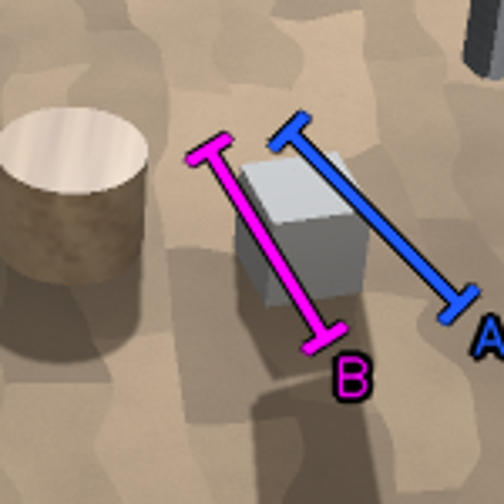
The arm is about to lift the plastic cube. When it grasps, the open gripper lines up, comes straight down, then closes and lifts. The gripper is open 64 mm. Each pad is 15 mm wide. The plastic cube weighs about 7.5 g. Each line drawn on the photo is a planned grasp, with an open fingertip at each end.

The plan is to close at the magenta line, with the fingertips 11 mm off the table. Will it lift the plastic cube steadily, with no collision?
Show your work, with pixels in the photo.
Open fingertips: (208, 149) and (324, 338)
Way in: clear.
The fingers overlap it by 9 mm from their tips.
Width at the pads: 20 mm
Once gripped, the pads press on it head-on.
Weight: about 7.5 g
Center of mass: (301, 228), 7 mm horizontally from the middle of where it's gripped
The pads can hold that.
Answer: Yes
